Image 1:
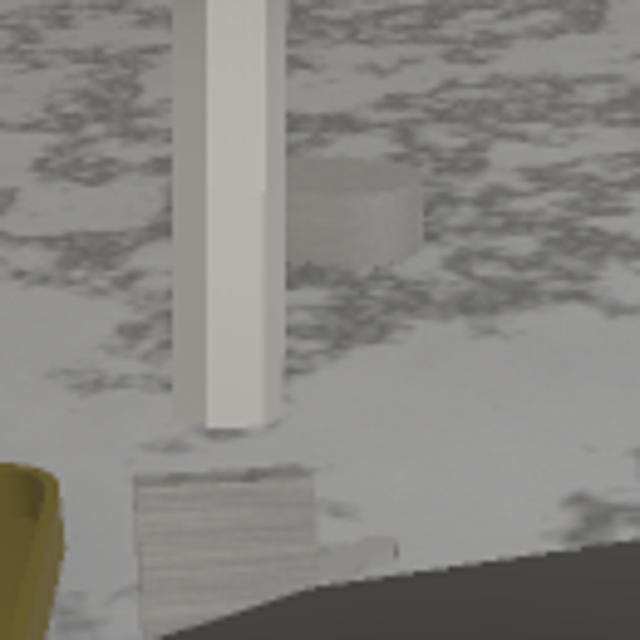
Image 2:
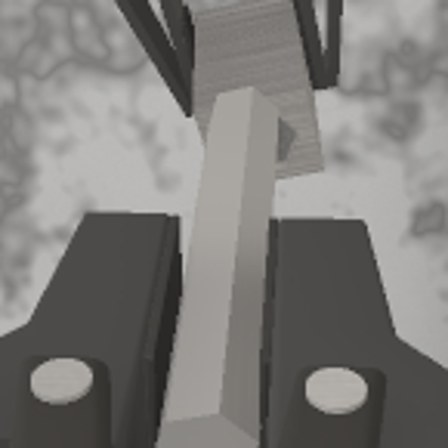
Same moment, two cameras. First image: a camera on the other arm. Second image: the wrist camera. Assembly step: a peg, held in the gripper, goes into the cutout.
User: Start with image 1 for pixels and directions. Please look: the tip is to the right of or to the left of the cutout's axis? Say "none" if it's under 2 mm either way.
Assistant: none
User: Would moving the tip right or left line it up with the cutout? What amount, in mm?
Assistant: left, 1 mm
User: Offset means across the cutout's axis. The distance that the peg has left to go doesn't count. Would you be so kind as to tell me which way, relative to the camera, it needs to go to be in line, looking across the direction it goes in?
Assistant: Away from the camera
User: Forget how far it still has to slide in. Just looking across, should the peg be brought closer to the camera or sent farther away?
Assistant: farther away
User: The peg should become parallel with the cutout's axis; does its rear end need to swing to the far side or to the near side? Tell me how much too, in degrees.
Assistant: far side, 7°
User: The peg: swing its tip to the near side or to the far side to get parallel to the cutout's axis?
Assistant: near side
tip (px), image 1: (228, 418)
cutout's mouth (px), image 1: (219, 476)
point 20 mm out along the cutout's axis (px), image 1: (205, 248)
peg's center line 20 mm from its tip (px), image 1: (229, 175)
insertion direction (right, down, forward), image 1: [0.06, 1.00, 0.04]
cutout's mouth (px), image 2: (260, 142)
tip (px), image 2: (243, 117)
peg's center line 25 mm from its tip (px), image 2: (231, 226)
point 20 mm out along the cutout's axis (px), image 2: (266, 240)
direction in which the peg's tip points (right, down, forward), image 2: [0.05, -0.58, 0.82]
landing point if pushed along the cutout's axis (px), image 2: (242, 93)
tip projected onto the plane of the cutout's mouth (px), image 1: (232, 484)
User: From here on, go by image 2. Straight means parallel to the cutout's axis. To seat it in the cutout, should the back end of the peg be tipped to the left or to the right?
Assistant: right
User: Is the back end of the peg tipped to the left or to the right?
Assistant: left
